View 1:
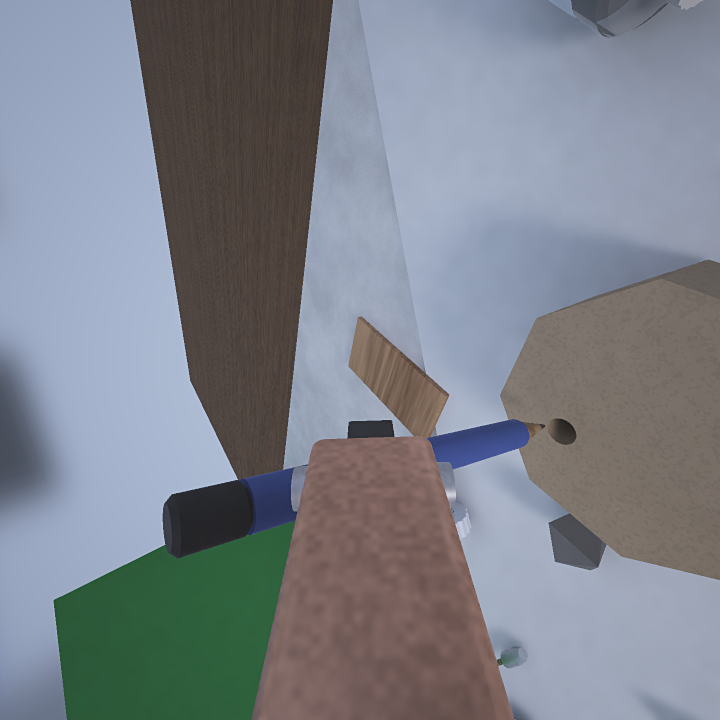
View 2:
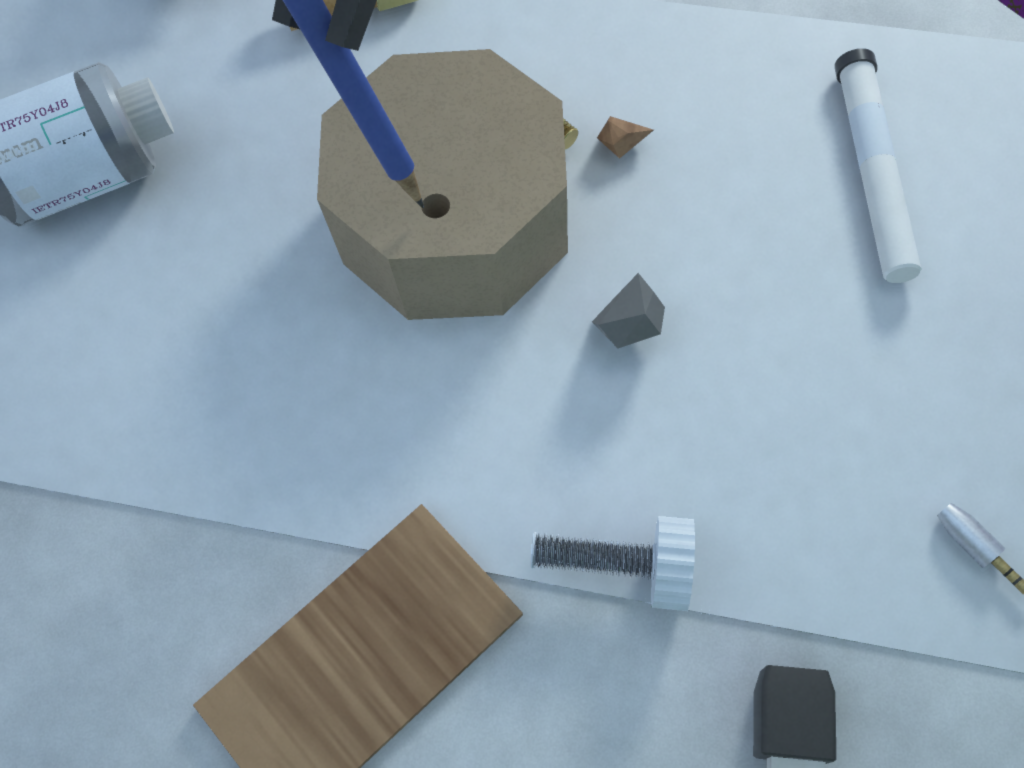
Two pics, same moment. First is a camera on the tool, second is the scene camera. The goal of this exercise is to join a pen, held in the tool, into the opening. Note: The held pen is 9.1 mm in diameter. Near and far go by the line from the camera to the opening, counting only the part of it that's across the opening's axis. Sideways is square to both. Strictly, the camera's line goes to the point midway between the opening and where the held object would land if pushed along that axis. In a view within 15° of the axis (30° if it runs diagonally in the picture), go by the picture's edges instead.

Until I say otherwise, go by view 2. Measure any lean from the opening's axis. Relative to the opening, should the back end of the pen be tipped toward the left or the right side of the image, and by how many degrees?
Toward the right side, 12 degrees
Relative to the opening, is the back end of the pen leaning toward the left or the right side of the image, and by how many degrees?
Toward the left side, 12 degrees
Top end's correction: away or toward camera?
toward
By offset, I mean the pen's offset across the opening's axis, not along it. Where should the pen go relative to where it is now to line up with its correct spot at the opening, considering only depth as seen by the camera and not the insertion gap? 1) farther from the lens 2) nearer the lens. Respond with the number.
1
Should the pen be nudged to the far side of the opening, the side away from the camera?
Yes
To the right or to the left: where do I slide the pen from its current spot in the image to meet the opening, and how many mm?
To the right, 4.3 mm
